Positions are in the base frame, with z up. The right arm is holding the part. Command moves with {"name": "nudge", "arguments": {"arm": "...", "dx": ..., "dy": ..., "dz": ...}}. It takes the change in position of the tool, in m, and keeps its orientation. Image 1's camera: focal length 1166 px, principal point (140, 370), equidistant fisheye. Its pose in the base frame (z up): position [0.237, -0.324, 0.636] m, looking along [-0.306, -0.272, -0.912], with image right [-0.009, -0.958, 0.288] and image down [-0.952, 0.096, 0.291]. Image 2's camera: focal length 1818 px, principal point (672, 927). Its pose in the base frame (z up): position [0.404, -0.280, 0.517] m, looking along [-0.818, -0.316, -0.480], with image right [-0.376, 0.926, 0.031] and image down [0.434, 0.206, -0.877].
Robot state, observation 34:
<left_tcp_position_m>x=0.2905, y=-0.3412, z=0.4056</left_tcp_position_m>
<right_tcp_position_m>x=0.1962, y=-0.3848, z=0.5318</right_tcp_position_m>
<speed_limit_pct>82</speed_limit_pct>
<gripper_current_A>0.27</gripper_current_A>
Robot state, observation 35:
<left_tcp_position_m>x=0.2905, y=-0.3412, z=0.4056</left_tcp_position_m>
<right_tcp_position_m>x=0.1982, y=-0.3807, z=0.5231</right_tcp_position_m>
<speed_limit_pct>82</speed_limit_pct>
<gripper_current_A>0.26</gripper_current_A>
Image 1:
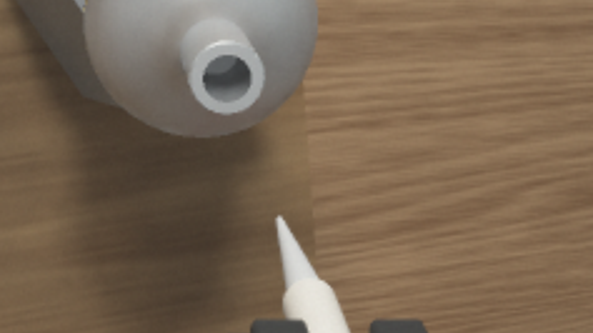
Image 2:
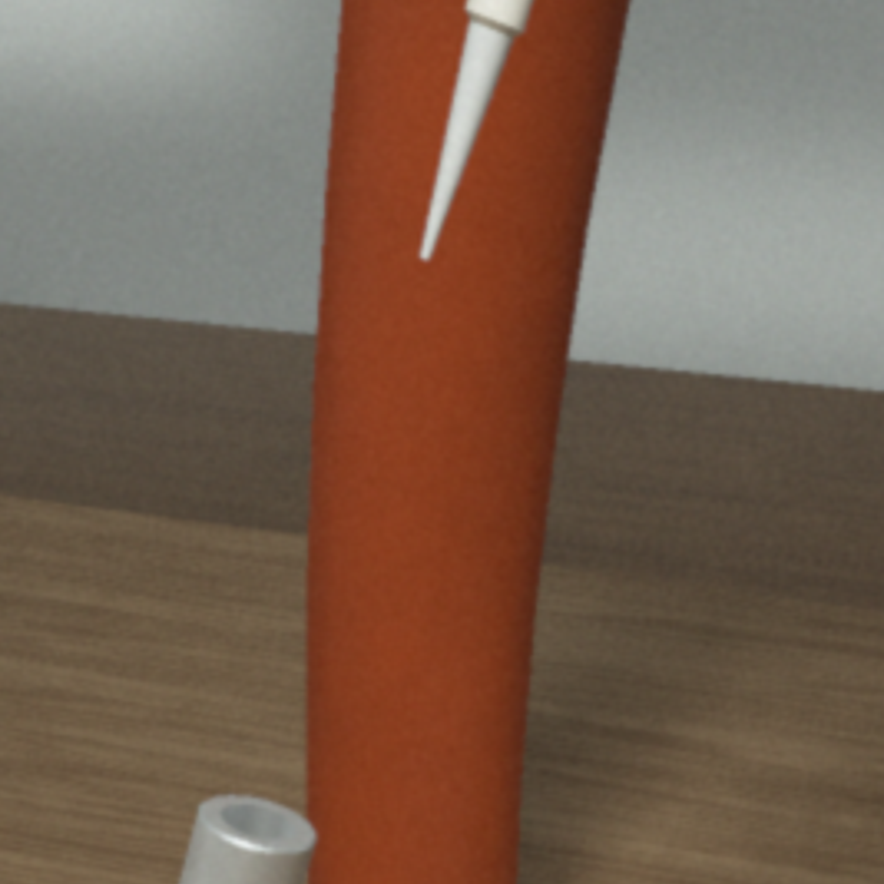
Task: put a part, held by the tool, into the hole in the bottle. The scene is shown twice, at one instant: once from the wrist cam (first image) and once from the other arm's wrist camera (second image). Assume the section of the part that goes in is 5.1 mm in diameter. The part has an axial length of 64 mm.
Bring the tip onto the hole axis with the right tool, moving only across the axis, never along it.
{"name": "nudge", "arguments": {"arm": "right", "dx": 0.0035, "dy": 0.0000, "dz": 0.0006}}
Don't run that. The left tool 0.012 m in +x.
{"name": "nudge", "arguments": {"arm": "left", "dx": 0.0120, "dy": 0.0000, "dz": 0.0000}}
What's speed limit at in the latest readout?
82%
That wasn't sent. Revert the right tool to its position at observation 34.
{"name": "nudge", "arguments": {"arm": "right", "dx": -0.0020, "dy": -0.0041, "dz": 0.0087}}
